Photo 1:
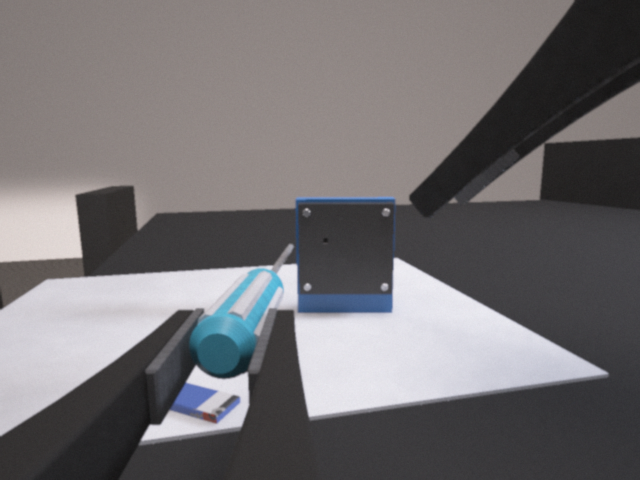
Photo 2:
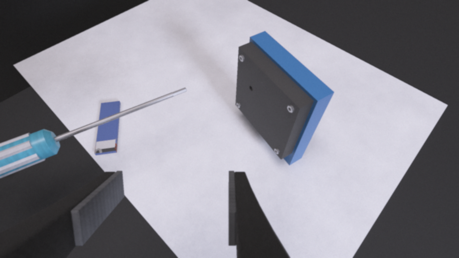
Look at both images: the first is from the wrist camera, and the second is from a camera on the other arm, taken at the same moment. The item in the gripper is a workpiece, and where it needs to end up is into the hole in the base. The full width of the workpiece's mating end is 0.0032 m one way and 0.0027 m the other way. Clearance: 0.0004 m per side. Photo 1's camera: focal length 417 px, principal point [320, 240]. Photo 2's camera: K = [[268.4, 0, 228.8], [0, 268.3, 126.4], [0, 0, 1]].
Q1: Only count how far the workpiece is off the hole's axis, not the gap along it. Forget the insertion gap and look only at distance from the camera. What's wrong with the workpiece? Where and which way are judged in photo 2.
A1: Too far from the camera.

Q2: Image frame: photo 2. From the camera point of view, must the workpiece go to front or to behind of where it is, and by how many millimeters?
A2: To front, 8.4 mm

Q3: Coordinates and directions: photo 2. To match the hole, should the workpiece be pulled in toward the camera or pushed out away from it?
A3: Pulled in

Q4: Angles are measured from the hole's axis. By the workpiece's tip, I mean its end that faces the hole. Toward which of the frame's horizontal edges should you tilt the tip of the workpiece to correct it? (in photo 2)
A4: Toward the top edge

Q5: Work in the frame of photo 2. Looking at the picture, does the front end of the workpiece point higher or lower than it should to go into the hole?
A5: lower

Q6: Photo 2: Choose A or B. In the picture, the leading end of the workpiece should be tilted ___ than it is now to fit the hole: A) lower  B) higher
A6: B

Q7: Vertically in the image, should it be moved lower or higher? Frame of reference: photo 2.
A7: Lower
